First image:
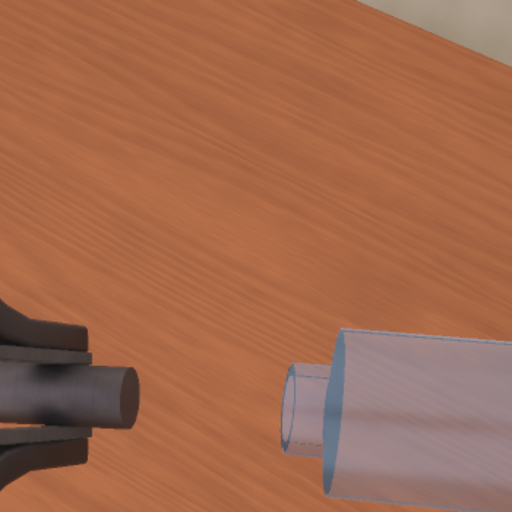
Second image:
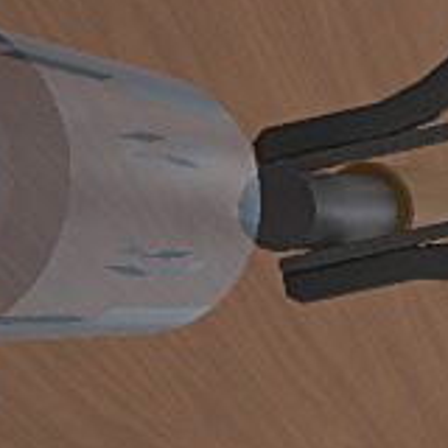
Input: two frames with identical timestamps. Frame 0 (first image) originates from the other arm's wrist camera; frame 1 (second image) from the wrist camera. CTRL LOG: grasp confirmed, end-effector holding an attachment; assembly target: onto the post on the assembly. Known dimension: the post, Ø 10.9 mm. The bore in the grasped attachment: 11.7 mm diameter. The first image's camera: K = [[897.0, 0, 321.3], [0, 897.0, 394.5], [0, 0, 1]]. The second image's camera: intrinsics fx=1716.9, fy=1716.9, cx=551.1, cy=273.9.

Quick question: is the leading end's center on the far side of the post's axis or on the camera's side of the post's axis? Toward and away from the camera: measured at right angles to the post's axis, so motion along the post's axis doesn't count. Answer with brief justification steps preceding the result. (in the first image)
The first image: leading end at (288,408), post at (130,398)
The second image: leading end at (170,207), post at (276,210)
Let g be the gap along the axis, d the offset away from the first image's camera, and s the offset downward in the first image
s ≈ 0.4 mm
In the first image it looks 26.7 mm out along the axis: 0.95 g + 0.31 d = 26.7
In the second image it looks 12.1 mm out along the axis: 0.38 g + 0.9 d + 0.2 s = 12.1
Solving: g = 27.5 mm, d = 1.7 mm
=> Far side
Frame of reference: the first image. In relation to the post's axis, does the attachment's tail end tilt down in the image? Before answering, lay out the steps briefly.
Leading end at (288,408)
30 mm back along its center line: (464,424)
If it were straight, that would be at (464,416)
The difference has a component of 7.6 px down in the image
At about 5.94 px/mm, that's 7.6 / 5.94 = 1.3 mm
Its tail end leans asin(1.3 / 30) = 2° that way, so its leading end points up in the image
=> Yes
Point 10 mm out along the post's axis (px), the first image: (186,401)
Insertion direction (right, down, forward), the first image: [-0.99, -0.05, 0.10]
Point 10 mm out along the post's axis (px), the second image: (246,209)
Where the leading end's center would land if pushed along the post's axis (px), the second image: (263,209)
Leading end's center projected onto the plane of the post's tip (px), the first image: (133,400)
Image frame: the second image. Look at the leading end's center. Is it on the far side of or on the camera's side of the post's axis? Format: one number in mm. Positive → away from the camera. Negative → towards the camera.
1.8
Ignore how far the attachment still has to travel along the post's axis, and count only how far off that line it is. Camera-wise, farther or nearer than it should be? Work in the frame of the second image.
Farther
